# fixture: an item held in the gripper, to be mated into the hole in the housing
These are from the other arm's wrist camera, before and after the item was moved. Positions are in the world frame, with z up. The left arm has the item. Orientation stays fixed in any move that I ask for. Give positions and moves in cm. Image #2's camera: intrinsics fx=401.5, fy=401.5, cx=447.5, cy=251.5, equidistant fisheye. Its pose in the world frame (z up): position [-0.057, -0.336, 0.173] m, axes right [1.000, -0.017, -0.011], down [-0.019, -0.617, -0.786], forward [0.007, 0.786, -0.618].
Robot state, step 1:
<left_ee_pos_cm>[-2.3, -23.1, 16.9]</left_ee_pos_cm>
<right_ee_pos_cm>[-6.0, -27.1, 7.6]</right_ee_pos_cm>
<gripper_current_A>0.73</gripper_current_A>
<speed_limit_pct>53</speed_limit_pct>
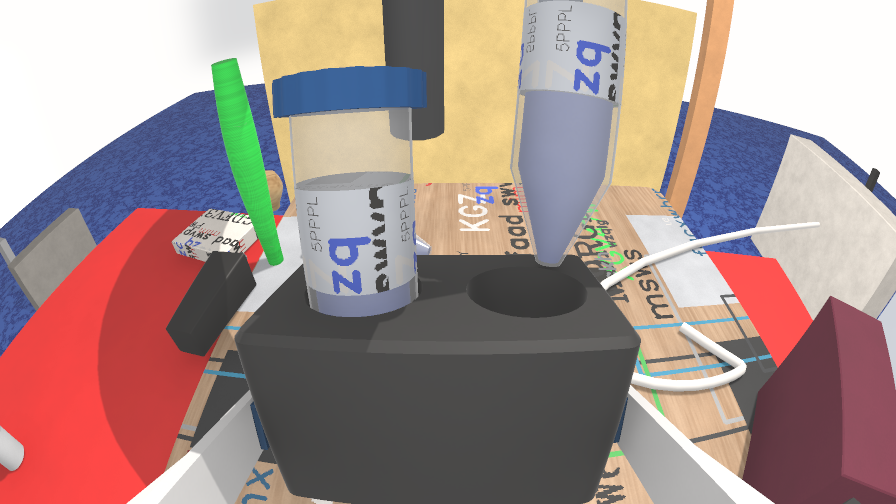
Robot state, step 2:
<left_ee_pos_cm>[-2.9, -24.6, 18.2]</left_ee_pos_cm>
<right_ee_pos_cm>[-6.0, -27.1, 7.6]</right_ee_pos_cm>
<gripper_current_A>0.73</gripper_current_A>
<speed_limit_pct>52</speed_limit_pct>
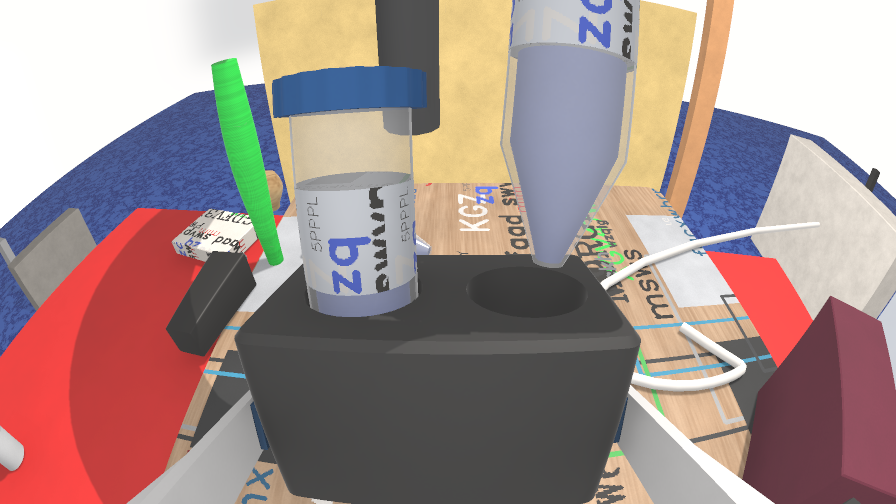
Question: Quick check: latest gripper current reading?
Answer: 0.73 A
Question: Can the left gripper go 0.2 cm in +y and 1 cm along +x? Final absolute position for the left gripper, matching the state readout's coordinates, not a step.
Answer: [-1.9, -24.4, 18.2]
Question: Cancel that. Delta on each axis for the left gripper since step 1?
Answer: [-0.6, -1.5, 1.3]
